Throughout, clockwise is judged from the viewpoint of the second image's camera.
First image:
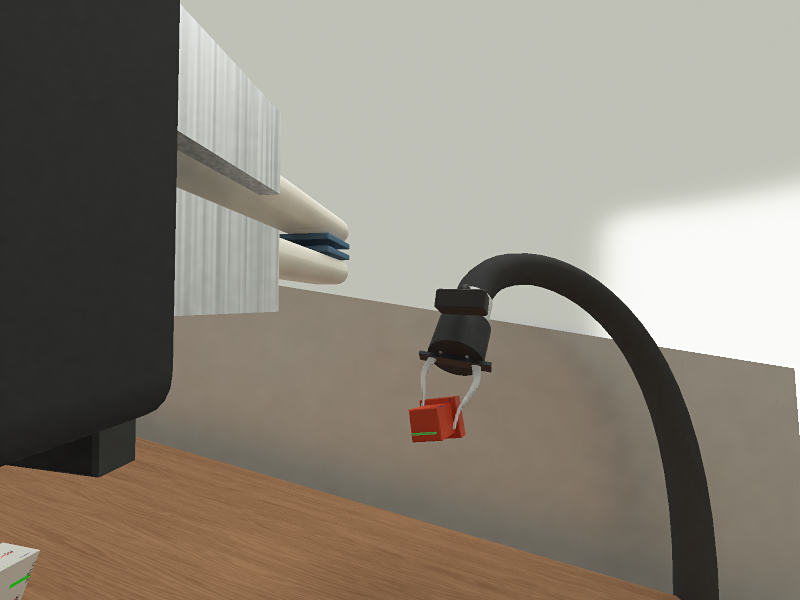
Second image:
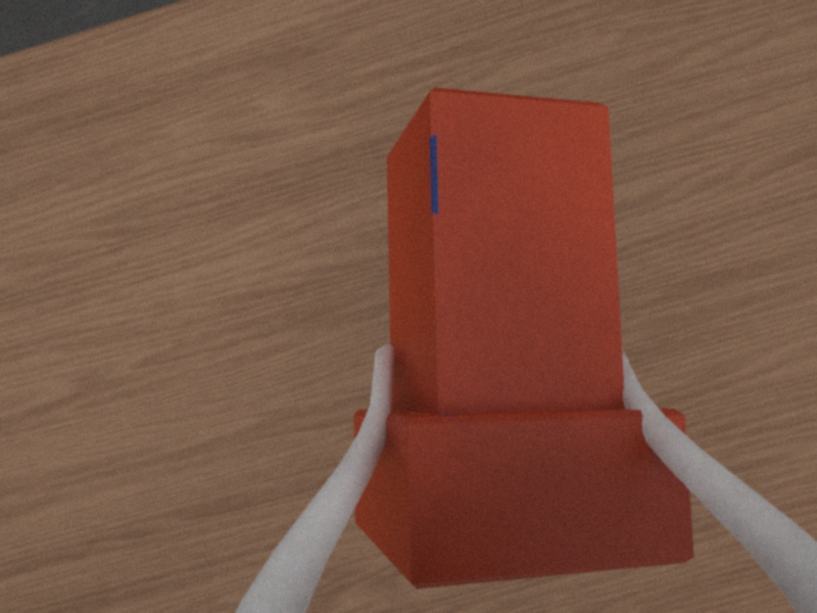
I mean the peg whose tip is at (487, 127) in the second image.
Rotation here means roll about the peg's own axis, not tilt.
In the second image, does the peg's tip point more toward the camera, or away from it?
away
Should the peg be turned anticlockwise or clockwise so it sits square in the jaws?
anticlockwise
